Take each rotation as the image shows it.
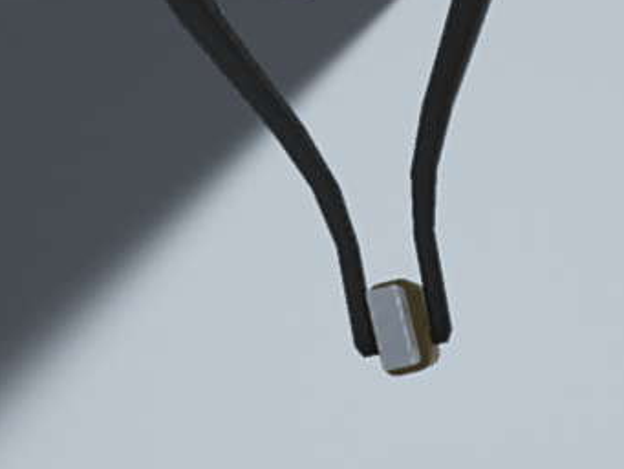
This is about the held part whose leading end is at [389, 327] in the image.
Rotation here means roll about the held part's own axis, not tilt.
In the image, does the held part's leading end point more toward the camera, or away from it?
toward
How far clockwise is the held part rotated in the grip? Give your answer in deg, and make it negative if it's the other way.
-3.1
